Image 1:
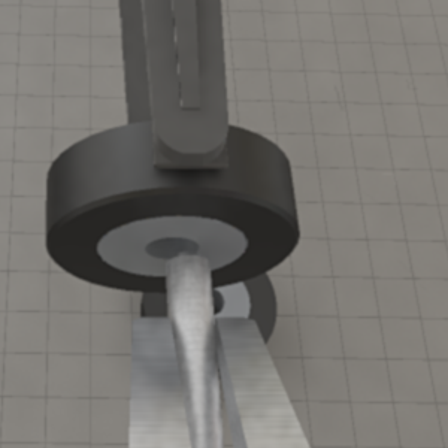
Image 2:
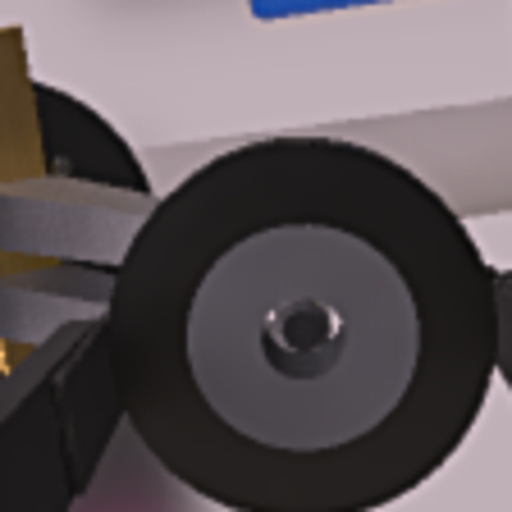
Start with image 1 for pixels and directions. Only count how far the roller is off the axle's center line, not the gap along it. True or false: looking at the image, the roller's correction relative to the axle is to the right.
True
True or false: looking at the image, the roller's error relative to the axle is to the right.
False
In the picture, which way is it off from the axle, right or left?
left
